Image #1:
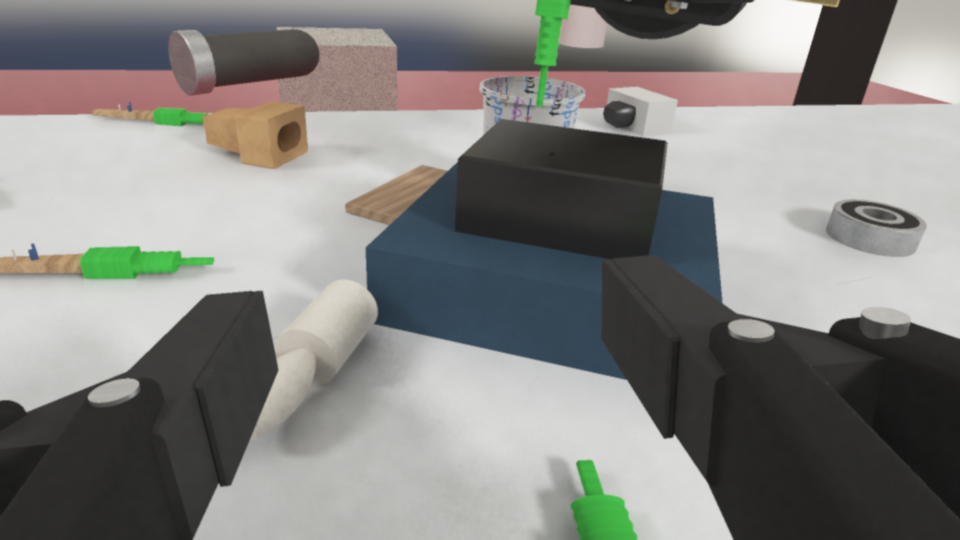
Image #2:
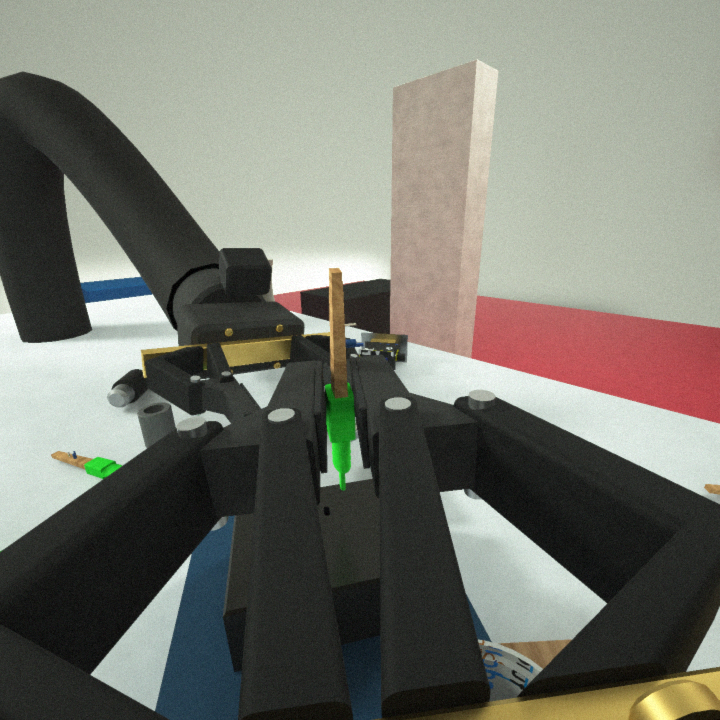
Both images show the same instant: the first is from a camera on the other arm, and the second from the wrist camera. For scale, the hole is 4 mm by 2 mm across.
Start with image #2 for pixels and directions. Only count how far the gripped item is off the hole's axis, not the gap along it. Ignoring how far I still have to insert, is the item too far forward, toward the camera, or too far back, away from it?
It's too far forward.
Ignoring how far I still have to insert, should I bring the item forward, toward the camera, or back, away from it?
I should bring it back.
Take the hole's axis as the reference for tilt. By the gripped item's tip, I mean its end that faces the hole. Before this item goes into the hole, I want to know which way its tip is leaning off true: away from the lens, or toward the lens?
Away from the lens
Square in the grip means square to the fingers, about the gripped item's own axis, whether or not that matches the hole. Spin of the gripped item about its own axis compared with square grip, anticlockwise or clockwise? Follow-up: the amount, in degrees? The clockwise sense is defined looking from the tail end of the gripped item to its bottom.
Hard to tell from this view: probably between 1° anticlockwise and 31° anticlockwise. A closer look or another angle would help.
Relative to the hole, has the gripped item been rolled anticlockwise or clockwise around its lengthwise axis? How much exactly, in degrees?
Unclear from this view: probably between 20° clockwise and 10° anticlockwise. A closer look or another angle would help.
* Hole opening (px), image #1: (551, 153)
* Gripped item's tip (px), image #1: (539, 105)
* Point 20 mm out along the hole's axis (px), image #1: (560, 73)
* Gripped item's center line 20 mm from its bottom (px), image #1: (551, 21)
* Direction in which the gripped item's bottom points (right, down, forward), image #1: [-0.11, 0.92, 0.37]
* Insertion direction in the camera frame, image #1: [-0.05, 0.87, 0.48]
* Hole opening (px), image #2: (326, 510)
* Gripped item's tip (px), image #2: (342, 486)
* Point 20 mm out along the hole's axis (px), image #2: (323, 457)
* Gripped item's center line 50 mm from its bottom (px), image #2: (337, 336)
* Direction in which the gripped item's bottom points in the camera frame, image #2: [0.00, 0.88, 0.47]
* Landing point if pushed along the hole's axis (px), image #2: (343, 514)
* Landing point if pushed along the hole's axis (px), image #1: (535, 147)
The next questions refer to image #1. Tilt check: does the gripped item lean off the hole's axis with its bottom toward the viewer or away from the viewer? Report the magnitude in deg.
Toward, 7°
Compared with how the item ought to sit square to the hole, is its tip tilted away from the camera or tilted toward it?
Toward it
